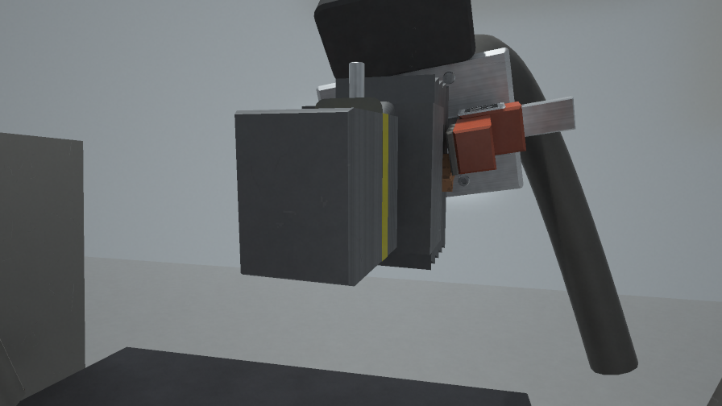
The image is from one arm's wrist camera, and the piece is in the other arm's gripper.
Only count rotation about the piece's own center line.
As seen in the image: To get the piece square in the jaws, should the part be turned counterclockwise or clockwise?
counterclockwise
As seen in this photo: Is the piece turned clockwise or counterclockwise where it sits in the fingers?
clockwise
